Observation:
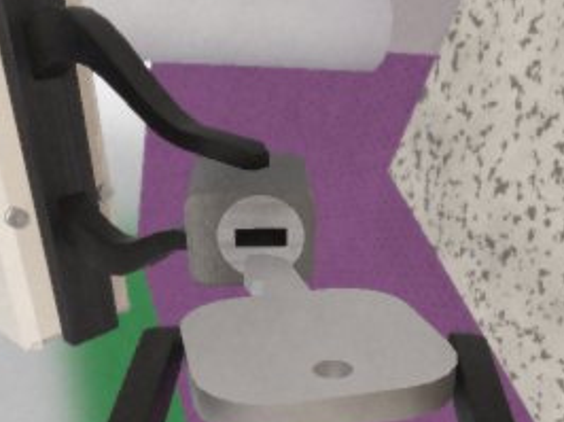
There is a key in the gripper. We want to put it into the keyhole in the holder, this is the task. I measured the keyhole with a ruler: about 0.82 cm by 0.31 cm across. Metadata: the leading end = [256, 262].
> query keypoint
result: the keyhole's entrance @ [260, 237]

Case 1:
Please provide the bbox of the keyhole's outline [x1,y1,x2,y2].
[234, 227, 287, 247]

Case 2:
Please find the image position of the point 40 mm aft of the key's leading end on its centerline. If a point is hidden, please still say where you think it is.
[332, 384]

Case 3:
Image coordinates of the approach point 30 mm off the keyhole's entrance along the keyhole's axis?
[262, 335]

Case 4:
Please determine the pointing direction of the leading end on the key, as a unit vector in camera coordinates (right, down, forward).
[-0.25, -0.44, 0.86]

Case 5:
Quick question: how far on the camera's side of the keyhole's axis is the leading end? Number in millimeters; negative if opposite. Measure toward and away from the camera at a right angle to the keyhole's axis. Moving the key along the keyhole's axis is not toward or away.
-1

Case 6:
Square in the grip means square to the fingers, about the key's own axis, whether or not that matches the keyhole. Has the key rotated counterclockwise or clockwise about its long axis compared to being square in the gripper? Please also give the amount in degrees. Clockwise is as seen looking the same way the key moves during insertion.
Counterclockwise, 1 deg

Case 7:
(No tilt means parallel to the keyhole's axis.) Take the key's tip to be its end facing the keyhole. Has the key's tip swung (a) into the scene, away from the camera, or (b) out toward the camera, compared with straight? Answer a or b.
a

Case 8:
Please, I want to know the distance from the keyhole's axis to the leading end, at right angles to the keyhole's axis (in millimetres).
1 mm
